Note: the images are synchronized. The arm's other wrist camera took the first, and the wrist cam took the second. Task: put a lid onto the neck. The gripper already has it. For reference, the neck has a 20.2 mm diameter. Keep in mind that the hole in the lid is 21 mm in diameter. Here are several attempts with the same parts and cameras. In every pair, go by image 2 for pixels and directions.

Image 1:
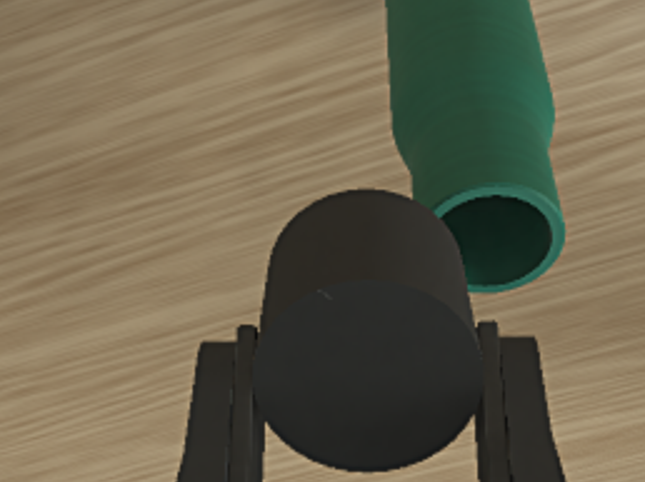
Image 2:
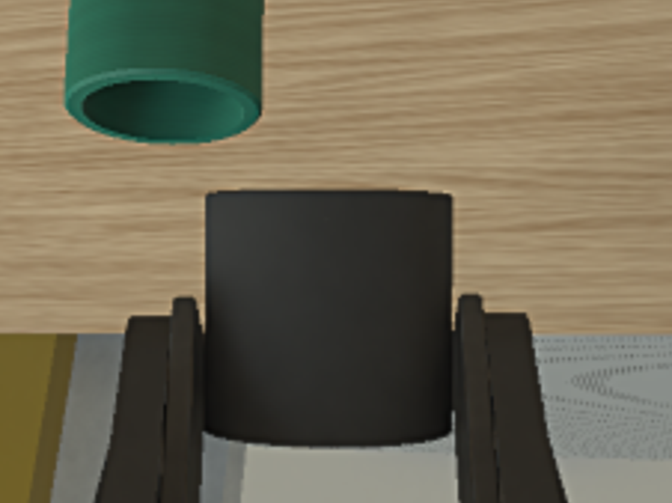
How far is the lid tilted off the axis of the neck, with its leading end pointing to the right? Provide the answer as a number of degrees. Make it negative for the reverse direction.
-1
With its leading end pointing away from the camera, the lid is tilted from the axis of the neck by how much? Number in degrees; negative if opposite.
-15
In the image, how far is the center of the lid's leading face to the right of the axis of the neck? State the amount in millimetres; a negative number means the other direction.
+17
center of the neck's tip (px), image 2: (163, 111)

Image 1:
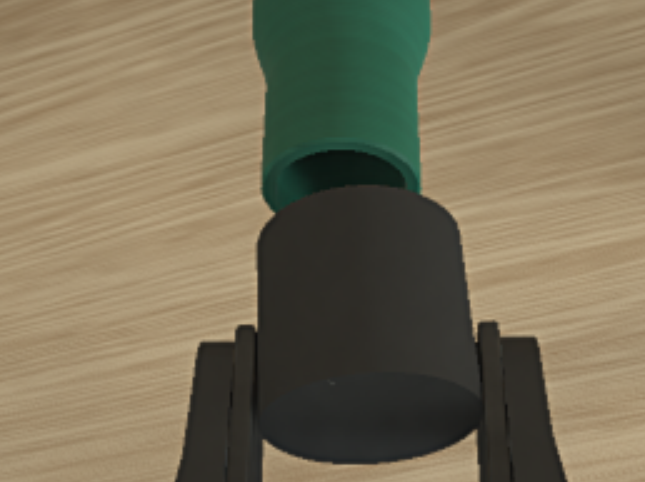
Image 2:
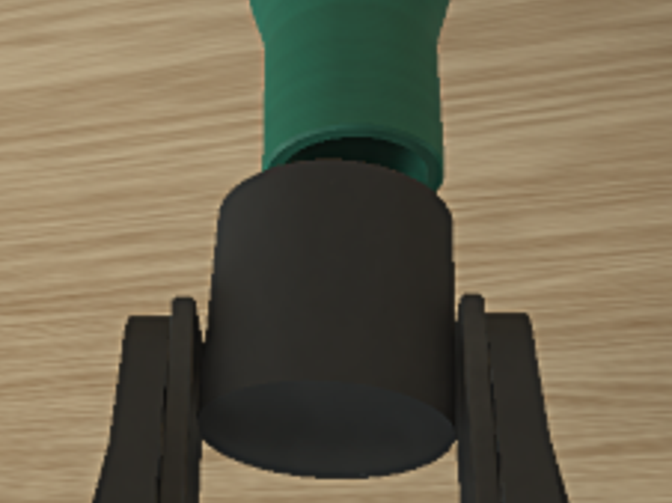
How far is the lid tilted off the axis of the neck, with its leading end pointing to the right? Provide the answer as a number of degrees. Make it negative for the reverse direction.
+3
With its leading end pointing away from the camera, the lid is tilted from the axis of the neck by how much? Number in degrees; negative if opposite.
+1
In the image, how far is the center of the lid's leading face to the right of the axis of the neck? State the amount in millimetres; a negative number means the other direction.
-2
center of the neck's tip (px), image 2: (353, 179)

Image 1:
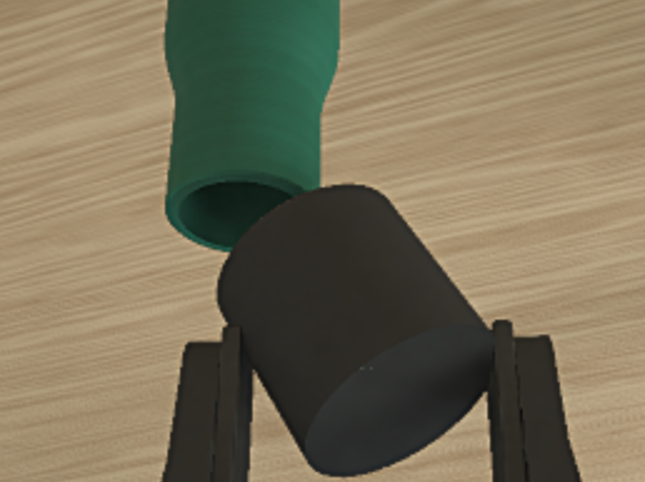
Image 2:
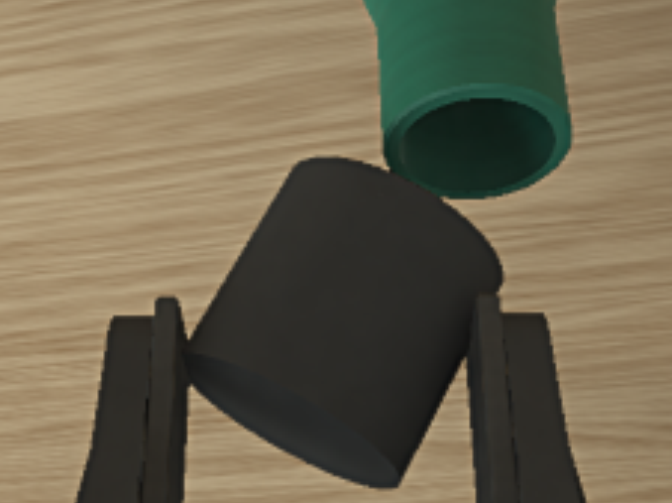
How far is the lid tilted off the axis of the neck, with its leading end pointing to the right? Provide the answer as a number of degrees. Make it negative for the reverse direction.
+29
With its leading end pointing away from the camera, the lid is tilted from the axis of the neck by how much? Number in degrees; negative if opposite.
-6
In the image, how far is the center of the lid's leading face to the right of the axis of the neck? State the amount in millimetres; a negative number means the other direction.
-9
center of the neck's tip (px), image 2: (477, 147)

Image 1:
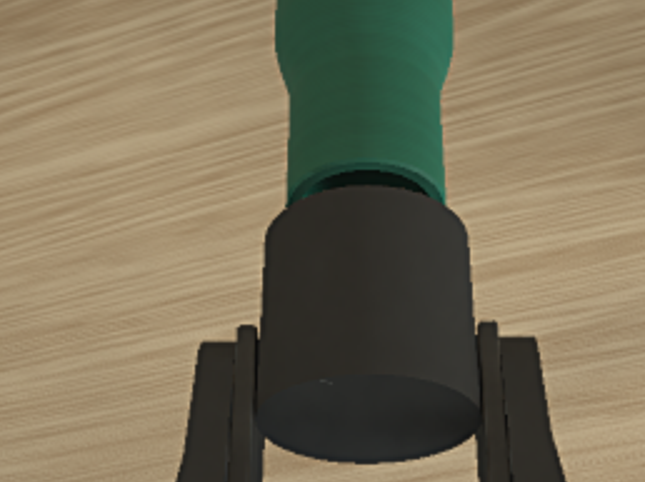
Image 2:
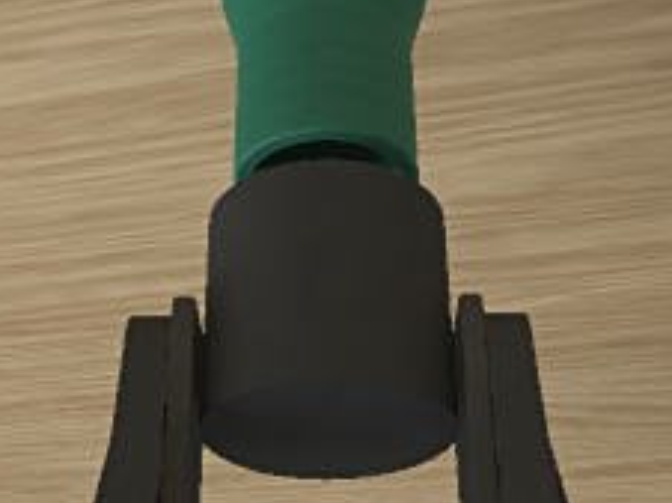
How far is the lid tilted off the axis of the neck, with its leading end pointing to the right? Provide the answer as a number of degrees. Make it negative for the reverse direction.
0
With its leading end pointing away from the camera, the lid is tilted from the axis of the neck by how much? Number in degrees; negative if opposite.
0
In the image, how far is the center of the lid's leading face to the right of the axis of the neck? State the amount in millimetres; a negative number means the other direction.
0
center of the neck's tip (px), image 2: (325, 184)
